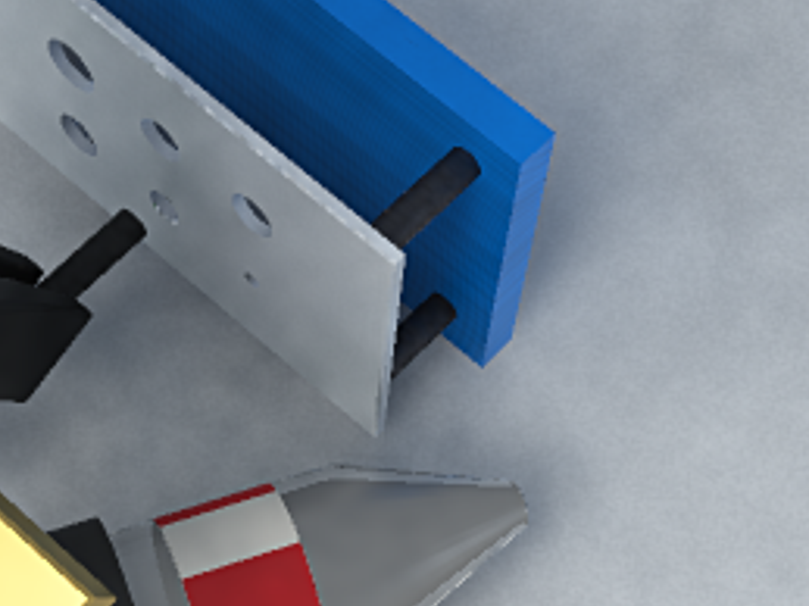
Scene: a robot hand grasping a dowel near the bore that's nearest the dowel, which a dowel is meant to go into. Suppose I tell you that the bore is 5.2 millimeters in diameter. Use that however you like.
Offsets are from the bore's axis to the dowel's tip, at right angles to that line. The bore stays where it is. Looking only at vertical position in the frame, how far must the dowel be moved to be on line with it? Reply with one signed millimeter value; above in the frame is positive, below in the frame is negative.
-1.1 mm
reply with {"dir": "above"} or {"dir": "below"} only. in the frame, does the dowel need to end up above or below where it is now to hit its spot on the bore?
{"dir": "below"}
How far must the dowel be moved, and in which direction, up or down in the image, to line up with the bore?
1.1 mm down
